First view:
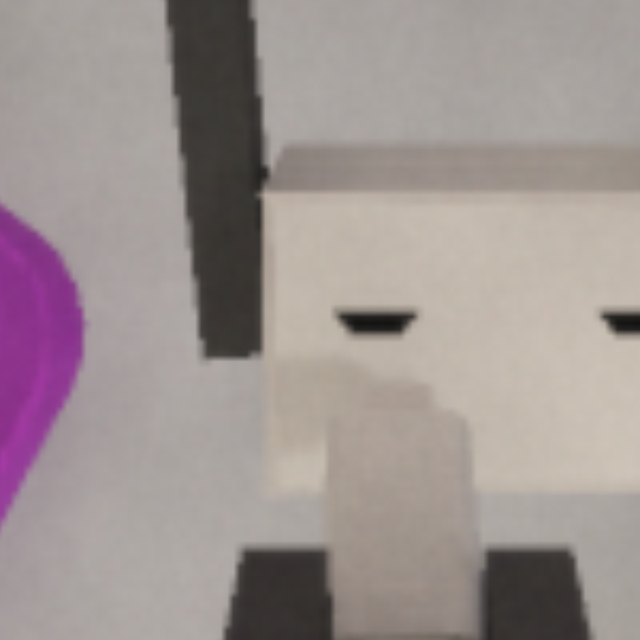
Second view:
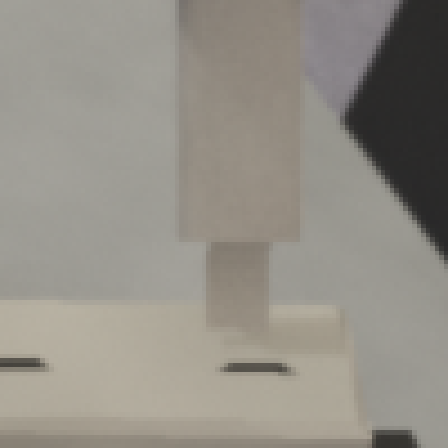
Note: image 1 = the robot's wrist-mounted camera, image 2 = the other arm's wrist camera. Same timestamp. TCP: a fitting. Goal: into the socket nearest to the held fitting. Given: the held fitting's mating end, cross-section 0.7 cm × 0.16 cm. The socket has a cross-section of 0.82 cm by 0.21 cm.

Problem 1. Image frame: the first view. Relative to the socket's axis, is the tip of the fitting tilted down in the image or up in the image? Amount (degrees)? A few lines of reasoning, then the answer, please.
Tip at [396, 390]
30 mm back along its center line: [401, 567]
If it were straight, that would be at [397, 469]
The difference has a component of 103.0 px down in the image
At about 10.91 px/mm, that's 103.0 / 10.91 = 9.4 mm
Its tail end leans asin(9.4 / 30) = 18° that way, so its tip points up in the image
Final answer: Up, 18 deg
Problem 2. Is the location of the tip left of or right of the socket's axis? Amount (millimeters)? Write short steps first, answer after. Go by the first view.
Tip at [396, 390], socket at [376, 323]
Gap along the axis ≈ 1.4 mm
Pushed straight in, it lands at [396, 387]
Its miss has a component of 19.5 px right
Scale that way ≈ 9.88 px/mm
Offset = 19.5 / 9.88 = 2.0 mm
Final answer: Right, 2.0 mm
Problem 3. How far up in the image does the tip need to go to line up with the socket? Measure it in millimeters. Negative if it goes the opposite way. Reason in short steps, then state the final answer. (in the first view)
Tip at [396, 390], socket at [376, 323]
Gap along the axis ≈ 1.4 mm
Pushed straight in, it lands at [396, 387]
Its miss has a component of 64.8 px down in the image
Scale that way ≈ 9.62 px/mm
Offset = 64.8 / 9.62 = 6.7 mm
Final answer: 6.7
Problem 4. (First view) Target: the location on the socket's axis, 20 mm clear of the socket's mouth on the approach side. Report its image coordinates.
[374, 365]
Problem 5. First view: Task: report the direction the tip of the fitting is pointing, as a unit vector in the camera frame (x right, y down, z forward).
[-0.05, -0.64, 0.76]
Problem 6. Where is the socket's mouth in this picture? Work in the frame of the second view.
[256, 367]
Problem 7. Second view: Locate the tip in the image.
[237, 329]
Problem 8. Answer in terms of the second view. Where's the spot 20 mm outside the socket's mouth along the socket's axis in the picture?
[262, 195]
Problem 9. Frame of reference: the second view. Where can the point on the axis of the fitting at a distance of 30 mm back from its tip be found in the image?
[239, 64]
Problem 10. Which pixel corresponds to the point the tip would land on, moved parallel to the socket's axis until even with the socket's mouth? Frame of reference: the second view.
[237, 340]
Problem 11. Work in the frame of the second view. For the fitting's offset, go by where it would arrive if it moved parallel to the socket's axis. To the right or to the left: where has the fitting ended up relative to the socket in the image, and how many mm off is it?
To the left, 2.2 mm
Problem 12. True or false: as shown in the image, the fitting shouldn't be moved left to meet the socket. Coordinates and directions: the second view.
True
